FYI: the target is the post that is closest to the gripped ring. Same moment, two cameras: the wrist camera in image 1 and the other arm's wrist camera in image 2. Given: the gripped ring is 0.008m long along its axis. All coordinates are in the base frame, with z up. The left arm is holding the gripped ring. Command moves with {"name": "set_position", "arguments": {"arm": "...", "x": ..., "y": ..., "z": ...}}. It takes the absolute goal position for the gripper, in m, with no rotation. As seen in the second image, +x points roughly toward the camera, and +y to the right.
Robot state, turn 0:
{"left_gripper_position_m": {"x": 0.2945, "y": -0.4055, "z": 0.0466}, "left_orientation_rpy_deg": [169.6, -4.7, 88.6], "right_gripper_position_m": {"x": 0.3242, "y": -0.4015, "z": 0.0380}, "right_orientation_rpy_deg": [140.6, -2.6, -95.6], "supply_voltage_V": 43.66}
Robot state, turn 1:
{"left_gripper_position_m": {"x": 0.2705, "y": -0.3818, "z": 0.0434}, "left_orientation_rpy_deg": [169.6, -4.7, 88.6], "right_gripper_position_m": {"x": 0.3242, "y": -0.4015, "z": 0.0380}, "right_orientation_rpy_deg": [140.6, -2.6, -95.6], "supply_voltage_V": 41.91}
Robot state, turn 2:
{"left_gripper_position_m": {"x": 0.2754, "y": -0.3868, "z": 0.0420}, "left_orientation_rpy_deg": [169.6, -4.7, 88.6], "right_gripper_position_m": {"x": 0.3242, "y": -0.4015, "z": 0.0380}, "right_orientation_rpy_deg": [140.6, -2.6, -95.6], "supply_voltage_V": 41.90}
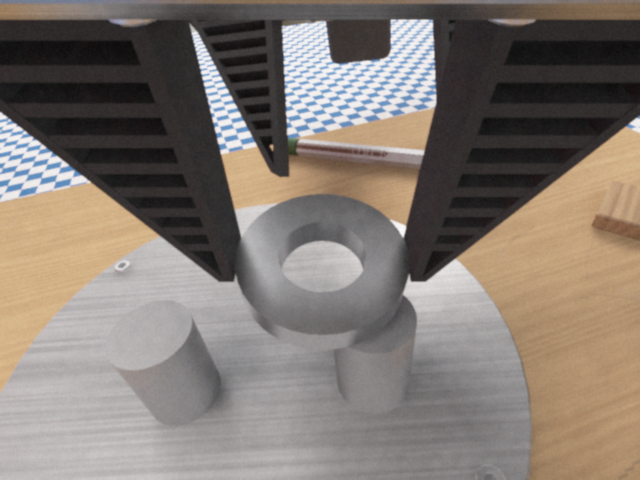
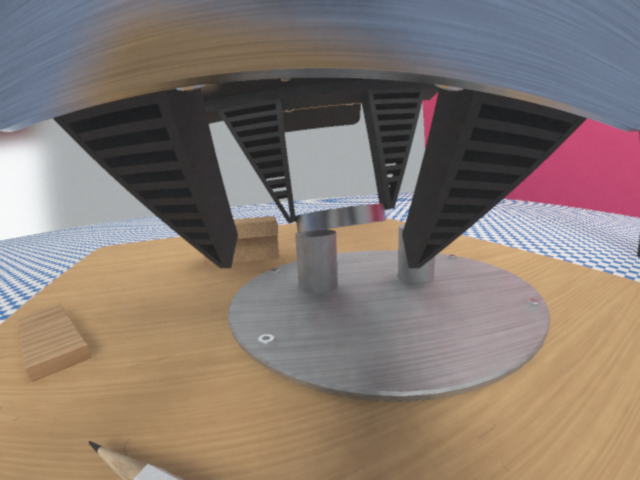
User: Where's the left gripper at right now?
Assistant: {"x": 0.2754, "y": -0.3868, "z": 0.0420}

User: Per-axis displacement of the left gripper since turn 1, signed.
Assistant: {"x": 0.0049, "y": -0.0050, "z": -0.0014}

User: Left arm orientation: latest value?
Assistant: [169.6, -4.7, 88.6]

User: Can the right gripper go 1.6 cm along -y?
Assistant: {"name": "set_position", "arguments": {"arm": "right", "x": 0.3242, "y": -0.4175, "z": 0.0380}}
